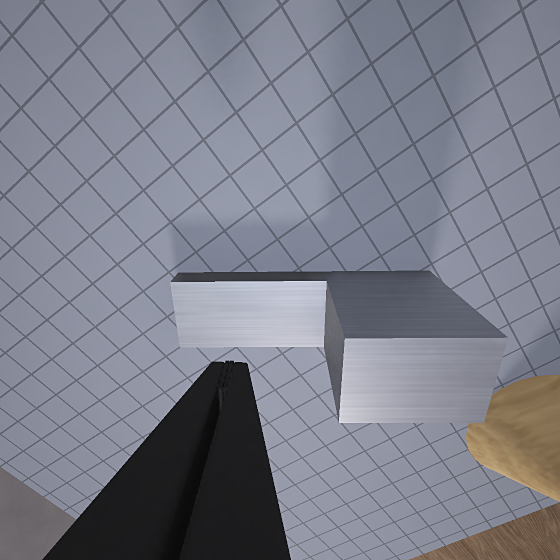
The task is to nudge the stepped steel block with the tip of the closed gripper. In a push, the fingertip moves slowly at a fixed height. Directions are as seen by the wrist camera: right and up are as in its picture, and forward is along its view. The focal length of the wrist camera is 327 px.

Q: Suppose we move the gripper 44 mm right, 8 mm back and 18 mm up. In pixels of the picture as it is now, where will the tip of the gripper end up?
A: (351, 334)

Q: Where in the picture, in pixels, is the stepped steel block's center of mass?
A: (356, 328)

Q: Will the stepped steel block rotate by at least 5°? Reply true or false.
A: true
